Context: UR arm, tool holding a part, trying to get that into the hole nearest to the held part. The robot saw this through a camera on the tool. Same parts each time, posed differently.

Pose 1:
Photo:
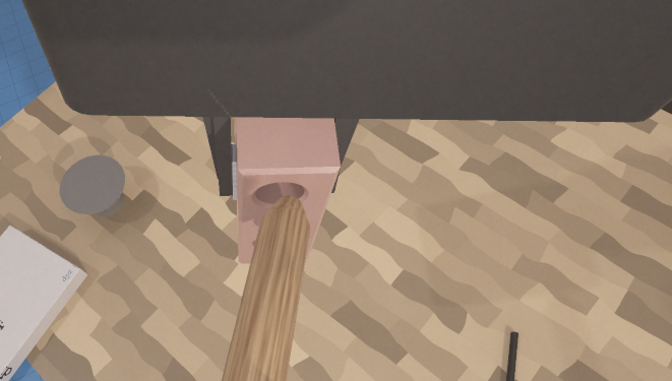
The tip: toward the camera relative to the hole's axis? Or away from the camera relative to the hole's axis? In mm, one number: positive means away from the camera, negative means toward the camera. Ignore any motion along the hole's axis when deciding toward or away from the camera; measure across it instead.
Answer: -0.7

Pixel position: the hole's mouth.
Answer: [279, 196]

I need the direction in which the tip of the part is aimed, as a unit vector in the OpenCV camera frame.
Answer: [0.21, -0.76, 0.62]

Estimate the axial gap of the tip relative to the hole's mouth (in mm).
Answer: 3.4 mm

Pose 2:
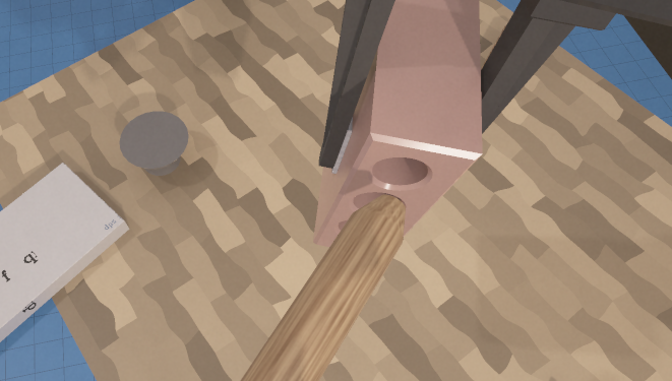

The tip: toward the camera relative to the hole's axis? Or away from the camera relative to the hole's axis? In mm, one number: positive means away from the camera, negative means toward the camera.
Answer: -4.2

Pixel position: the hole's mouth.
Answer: [399, 174]

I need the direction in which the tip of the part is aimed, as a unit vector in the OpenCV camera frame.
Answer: [0.57, -0.75, 0.34]

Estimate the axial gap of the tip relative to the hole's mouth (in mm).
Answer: 11.8 mm

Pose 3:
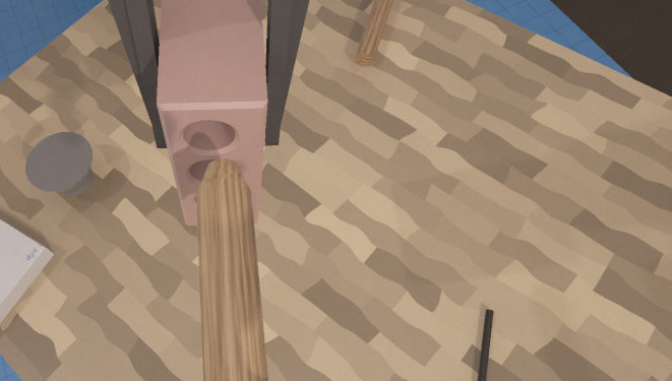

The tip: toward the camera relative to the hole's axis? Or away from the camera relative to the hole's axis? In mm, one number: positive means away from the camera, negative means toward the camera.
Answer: -2.2

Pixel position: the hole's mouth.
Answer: [209, 138]

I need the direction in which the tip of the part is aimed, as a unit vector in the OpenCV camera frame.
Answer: [-0.07, -0.91, 0.41]

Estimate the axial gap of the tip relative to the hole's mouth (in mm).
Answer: 10.4 mm

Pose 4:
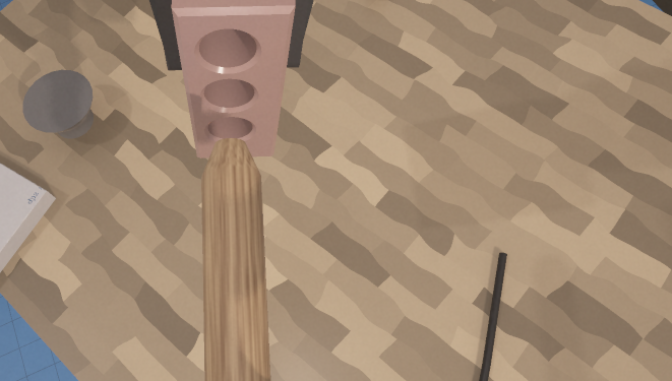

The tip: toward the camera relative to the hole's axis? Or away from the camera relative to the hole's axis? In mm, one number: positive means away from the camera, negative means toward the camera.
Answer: 2.7

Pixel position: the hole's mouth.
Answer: [228, 52]

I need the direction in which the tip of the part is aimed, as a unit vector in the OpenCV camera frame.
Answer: [-0.04, -0.97, 0.23]

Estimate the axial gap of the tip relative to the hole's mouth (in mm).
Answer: 24.7 mm
